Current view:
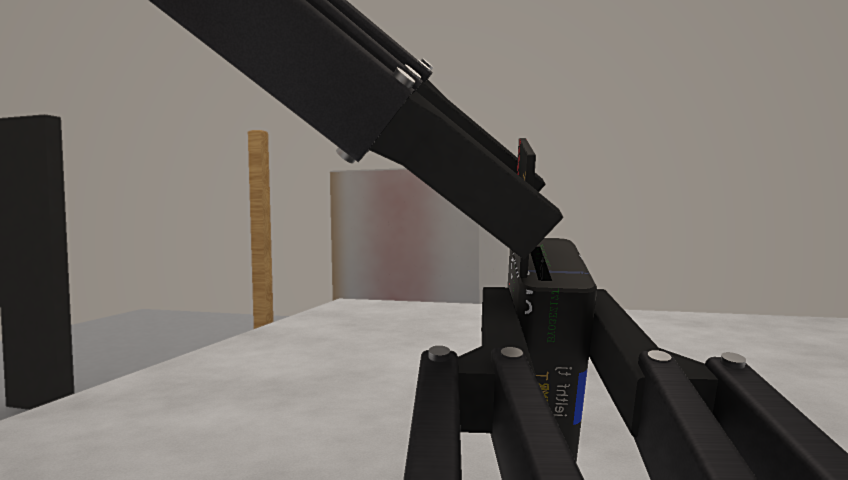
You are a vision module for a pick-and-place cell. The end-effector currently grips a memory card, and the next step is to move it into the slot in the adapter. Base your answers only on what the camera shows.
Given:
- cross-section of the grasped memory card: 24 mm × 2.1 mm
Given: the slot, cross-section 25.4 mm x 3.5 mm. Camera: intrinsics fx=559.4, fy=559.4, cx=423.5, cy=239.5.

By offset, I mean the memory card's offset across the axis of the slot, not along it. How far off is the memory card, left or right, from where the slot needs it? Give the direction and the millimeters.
5.5 mm left

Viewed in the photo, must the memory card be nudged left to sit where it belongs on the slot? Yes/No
No

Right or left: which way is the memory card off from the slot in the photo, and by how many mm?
Left, 5.5 mm
